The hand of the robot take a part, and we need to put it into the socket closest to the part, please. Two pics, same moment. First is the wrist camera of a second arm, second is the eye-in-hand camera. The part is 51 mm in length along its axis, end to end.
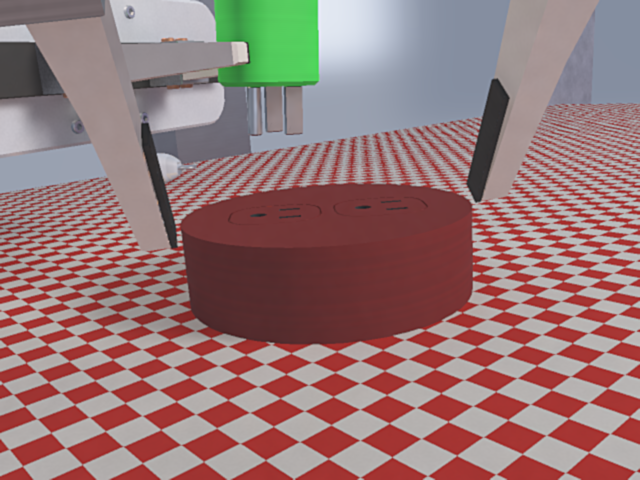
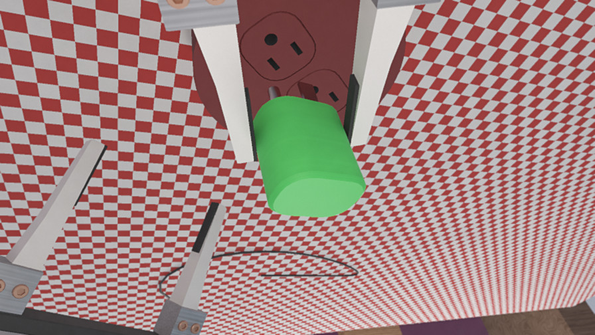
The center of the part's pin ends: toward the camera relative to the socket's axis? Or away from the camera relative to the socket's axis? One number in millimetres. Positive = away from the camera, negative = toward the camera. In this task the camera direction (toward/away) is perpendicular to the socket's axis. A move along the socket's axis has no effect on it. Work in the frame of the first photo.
-2.5

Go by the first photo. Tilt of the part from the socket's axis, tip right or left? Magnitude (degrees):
Left, 3 degrees

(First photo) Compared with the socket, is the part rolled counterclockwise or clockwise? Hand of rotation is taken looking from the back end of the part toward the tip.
Counterclockwise

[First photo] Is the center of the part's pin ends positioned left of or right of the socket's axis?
Right
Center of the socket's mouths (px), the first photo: (275, 214)
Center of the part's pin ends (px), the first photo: (270, 134)
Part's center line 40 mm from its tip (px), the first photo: (267, 7)
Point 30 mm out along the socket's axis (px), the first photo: (267, 127)
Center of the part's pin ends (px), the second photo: (286, 92)
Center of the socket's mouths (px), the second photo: (278, 48)
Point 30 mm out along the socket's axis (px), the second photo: (291, 91)
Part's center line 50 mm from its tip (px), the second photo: (317, 195)
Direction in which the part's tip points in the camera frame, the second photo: [-0.22, -0.78, 0.58]
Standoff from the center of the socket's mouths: 27.9 mm
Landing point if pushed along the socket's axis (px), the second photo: (275, 53)
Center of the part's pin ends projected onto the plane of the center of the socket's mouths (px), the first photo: (277, 215)

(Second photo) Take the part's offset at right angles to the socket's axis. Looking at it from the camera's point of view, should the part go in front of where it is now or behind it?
front

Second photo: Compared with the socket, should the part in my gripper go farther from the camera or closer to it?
It should go closer to the camera.
